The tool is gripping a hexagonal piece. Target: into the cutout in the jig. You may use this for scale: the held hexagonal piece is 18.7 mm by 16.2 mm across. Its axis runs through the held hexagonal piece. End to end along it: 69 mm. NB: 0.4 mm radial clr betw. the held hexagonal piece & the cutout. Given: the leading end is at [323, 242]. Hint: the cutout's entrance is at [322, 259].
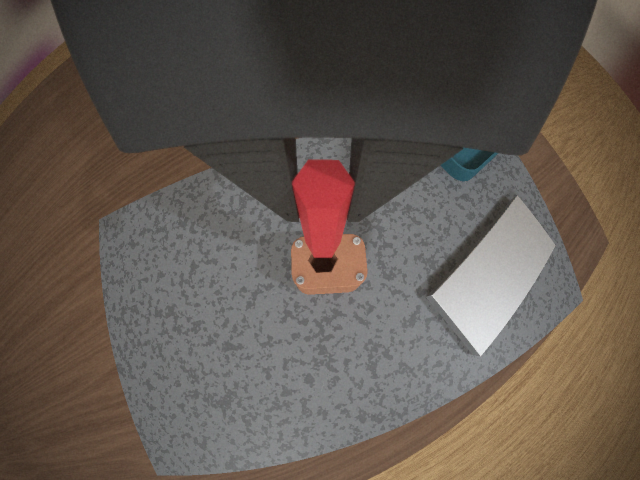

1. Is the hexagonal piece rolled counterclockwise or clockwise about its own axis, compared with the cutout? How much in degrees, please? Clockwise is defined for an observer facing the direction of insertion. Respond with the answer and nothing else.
Clockwise, 4 degrees
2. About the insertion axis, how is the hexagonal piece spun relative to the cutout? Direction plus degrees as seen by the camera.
CW 4°
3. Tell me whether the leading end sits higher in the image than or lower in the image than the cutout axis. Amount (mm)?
Higher, 0.9 mm
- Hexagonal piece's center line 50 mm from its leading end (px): [323, 207]
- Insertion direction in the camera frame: [0.01, 0.30, 0.95]
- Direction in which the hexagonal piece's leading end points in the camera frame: [0.01, 0.26, 0.96]
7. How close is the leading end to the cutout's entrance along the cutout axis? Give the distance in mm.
Can't tell exactly from nearly end-on: about 23 to 42 mm. A side view would help.
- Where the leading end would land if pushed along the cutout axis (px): [322, 257]
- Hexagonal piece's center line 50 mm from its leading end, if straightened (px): [323, 202]
